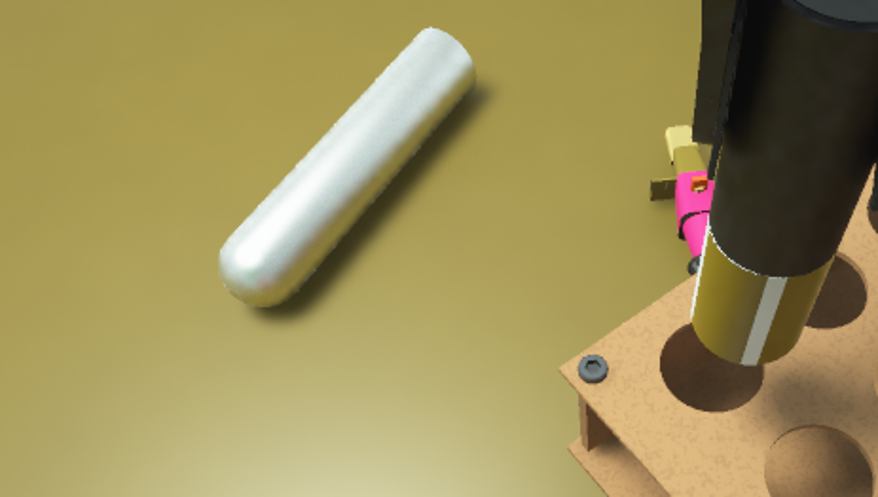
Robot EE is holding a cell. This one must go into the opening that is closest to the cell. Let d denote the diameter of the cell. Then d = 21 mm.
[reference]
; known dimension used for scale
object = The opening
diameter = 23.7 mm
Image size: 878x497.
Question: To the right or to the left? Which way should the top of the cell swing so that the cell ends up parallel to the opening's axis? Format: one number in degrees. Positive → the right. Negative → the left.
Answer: 0
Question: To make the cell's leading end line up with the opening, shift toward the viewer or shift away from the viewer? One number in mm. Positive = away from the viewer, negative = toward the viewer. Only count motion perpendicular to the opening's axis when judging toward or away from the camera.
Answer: +5.0
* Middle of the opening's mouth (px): (712, 364)
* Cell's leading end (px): (746, 317)
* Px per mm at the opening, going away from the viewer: 3.9
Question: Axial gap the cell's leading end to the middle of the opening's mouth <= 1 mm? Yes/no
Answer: No
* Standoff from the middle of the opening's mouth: 29.3 mm
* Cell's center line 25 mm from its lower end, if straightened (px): (772, 233)
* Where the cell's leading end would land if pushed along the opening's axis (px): (725, 388)
